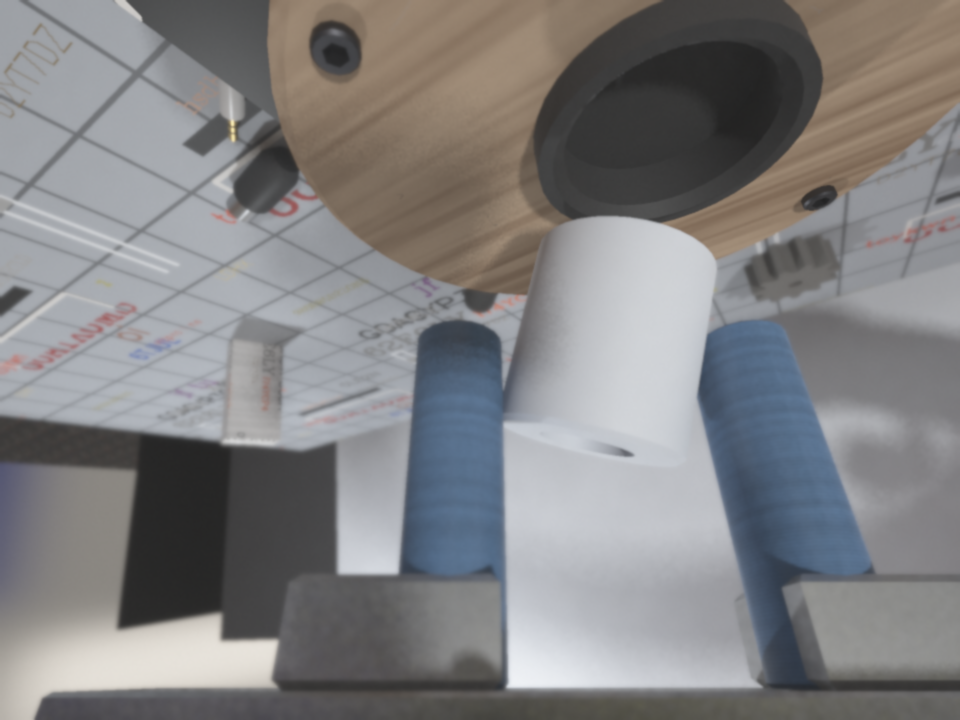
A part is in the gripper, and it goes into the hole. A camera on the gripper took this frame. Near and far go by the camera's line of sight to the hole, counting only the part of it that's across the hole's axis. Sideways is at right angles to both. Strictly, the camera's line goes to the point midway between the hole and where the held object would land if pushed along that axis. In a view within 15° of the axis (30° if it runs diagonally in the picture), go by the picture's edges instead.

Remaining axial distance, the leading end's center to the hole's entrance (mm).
10.5 mm

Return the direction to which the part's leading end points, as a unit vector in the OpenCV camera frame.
[0.25, -0.94, 0.23]

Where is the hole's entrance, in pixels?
[670, 148]

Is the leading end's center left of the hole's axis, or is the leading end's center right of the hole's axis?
Left

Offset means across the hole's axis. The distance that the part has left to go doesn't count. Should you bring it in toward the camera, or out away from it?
In toward the camera

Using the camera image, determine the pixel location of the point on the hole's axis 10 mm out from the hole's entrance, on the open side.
[686, 202]

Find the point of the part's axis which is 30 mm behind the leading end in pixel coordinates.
[588, 434]

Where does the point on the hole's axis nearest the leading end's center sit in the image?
[687, 206]

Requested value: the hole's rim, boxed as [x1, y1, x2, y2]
[565, 52, 787, 214]

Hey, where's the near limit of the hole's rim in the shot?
[657, 67]

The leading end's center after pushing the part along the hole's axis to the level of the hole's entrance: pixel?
[611, 213]

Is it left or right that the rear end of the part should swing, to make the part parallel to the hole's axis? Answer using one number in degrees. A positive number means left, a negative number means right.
-22

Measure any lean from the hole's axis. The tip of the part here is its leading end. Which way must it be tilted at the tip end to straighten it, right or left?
left

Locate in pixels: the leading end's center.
[623, 264]
